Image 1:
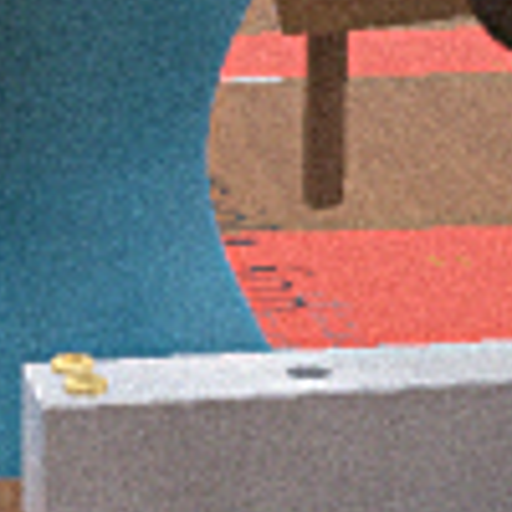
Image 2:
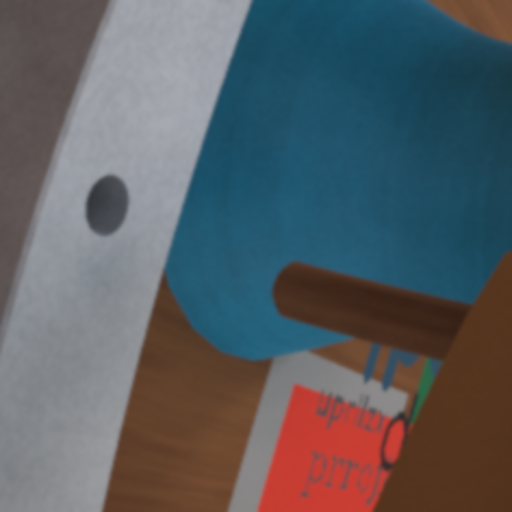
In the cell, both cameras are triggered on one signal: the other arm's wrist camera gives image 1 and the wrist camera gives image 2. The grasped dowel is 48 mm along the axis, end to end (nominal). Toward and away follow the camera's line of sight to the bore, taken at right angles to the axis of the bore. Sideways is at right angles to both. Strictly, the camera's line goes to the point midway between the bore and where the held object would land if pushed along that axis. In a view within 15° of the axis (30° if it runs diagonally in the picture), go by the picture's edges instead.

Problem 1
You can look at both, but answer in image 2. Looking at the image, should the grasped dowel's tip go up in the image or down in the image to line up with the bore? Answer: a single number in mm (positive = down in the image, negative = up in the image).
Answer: -2.4

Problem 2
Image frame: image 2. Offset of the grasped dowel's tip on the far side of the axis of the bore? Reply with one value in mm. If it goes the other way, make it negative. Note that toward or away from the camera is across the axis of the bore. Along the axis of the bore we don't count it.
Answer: 3.6

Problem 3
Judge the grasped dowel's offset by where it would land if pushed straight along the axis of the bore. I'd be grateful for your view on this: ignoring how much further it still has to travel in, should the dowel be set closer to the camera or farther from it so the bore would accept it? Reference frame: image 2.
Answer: closer
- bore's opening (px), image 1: [308, 372]
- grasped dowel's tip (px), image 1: [322, 207]
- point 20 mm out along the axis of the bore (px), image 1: [311, 203]
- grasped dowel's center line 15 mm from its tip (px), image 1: [325, 77]
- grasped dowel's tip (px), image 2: [283, 287]
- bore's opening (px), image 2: [107, 205]
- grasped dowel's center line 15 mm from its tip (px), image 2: [442, 329]
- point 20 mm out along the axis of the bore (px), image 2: [280, 256]
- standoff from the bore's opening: 18.7 mm
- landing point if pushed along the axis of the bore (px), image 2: [125, 238]
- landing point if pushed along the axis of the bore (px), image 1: [318, 364]

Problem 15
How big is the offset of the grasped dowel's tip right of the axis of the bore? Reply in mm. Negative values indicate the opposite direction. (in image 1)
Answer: 1.2

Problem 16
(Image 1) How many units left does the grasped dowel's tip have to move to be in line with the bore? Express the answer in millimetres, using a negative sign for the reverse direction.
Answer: 1.2

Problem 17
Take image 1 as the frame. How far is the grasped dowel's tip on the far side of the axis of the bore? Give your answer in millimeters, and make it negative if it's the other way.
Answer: 4.1

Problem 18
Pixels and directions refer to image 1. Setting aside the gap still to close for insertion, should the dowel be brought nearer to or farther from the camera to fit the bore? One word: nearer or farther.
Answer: nearer
